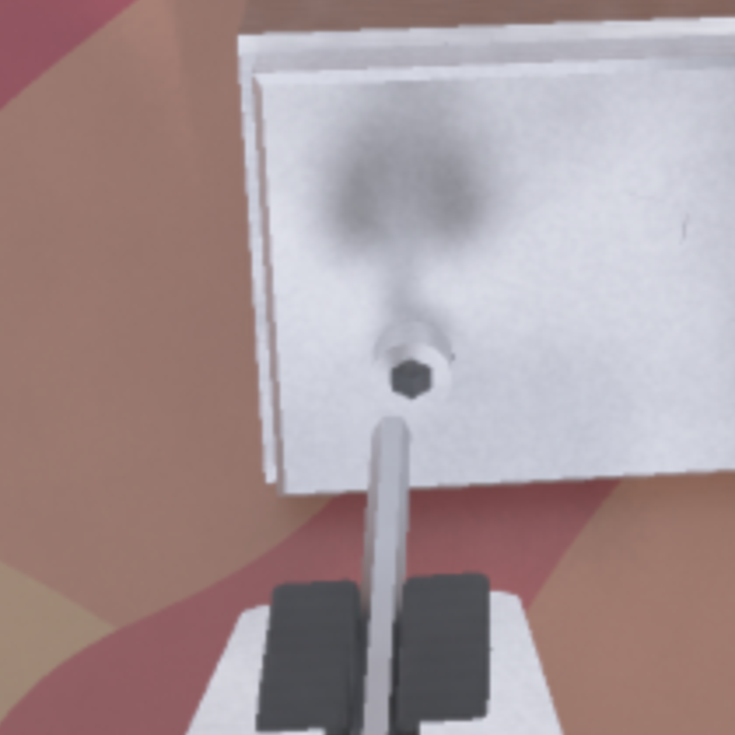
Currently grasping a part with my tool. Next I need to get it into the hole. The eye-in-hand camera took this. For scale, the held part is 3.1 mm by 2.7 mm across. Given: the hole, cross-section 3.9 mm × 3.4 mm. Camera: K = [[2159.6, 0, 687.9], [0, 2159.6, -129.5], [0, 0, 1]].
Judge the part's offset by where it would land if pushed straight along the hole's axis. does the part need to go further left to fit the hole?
no
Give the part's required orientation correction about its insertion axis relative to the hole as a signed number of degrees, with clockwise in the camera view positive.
23°
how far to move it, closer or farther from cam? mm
closer, 1.1 mm
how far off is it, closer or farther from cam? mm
farther, 1.1 mm
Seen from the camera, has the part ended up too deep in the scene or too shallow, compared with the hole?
Too deep
